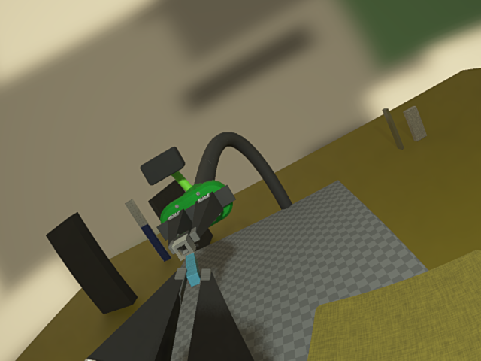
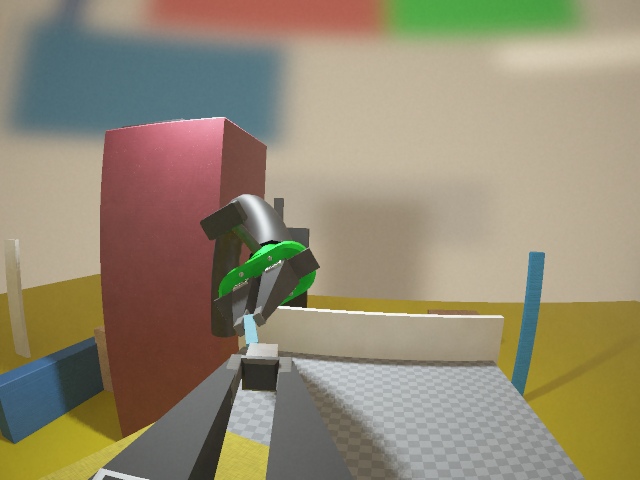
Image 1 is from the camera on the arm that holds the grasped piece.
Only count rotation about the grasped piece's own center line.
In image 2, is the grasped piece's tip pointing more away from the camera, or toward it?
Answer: Toward
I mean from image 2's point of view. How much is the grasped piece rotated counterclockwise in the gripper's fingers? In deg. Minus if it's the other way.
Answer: -22
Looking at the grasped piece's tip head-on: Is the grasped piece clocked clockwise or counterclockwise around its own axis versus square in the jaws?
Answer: Clockwise
